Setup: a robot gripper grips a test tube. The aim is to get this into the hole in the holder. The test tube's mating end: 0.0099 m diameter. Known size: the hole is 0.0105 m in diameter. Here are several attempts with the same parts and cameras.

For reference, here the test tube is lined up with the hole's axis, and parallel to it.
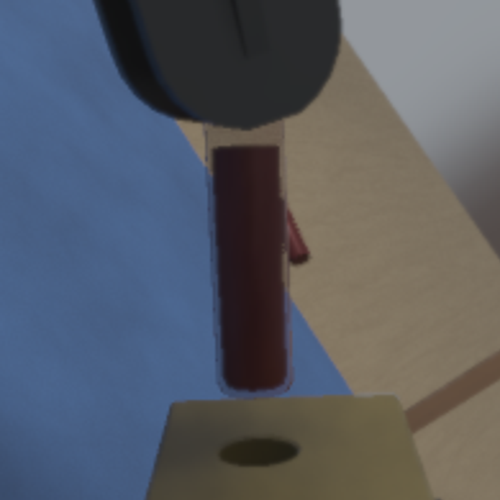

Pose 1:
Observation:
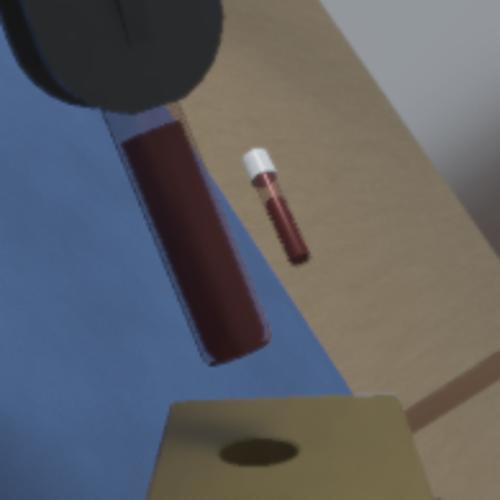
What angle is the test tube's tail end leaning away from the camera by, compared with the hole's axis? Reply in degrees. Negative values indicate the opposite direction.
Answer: 7
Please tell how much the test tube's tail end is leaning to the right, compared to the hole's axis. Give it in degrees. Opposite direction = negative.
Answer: -19
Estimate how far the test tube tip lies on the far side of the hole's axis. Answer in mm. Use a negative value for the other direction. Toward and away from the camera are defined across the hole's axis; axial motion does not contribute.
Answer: 3.4
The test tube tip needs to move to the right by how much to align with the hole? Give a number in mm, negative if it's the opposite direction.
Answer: 1.8
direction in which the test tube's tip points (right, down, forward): [0.37, 0.93, 0.08]
